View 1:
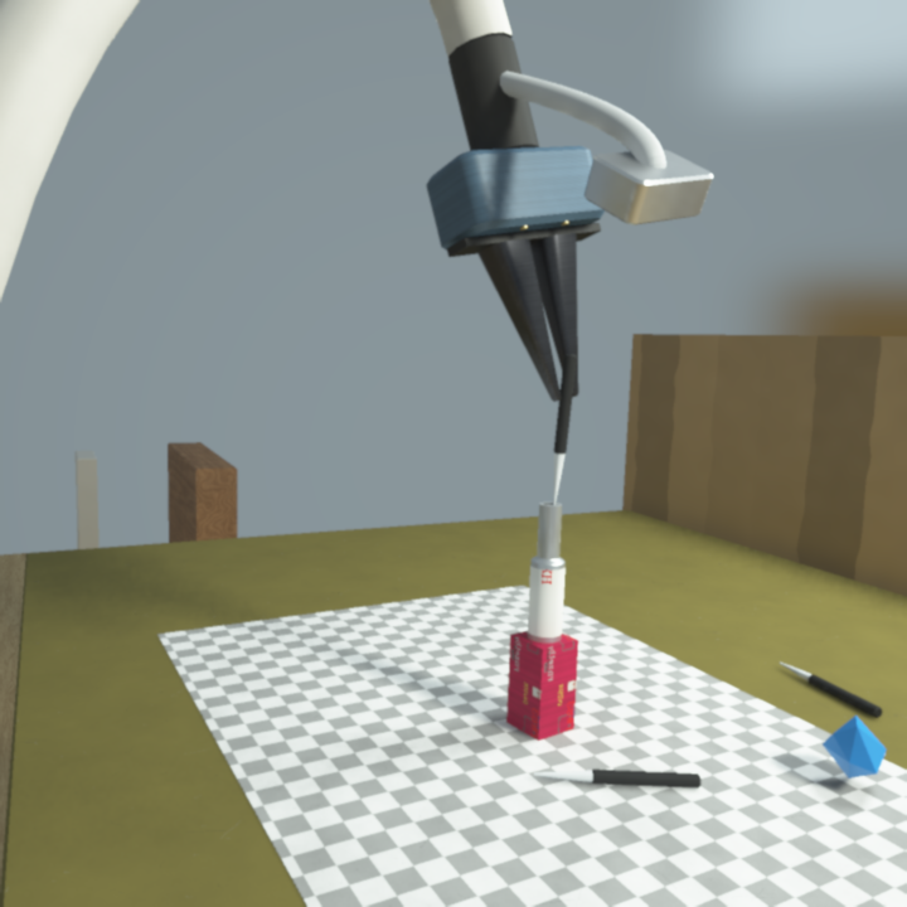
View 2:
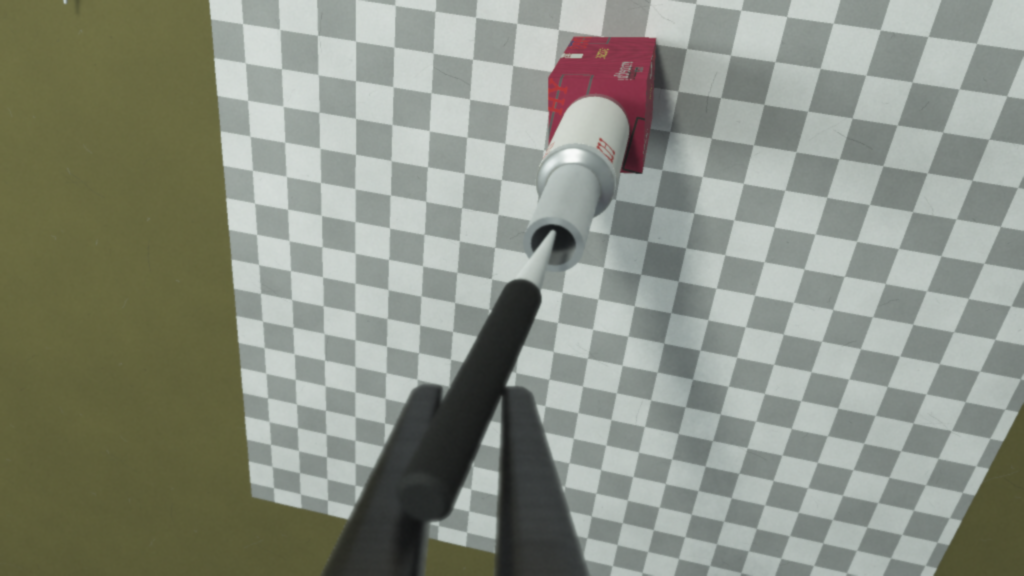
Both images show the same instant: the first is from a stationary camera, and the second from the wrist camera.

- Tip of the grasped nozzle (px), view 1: (554, 504)
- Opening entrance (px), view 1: (550, 504)
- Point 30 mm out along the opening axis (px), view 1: (552, 460)
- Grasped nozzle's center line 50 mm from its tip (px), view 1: (562, 431)
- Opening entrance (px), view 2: (553, 244)
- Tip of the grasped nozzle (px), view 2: (553, 233)
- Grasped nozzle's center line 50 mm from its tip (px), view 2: (506, 328)
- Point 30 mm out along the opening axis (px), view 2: (531, 305)
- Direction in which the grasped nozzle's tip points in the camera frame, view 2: [0.22, -0.42, 0.88]
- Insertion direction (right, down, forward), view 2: [0.20, -0.47, 0.86]
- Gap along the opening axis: 0.2 mm
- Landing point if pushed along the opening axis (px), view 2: (553, 232)
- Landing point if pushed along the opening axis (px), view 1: (554, 505)

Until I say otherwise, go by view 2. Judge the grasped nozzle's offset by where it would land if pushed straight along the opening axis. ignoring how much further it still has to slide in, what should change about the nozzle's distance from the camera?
make it farther

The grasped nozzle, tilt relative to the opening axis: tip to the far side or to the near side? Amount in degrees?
Far side, 3 degrees

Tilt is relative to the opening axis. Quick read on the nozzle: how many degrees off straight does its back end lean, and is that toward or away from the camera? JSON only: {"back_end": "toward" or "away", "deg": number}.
{"back_end": "toward", "deg": 3}

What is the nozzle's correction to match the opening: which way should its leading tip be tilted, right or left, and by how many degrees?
Left, 2 degrees
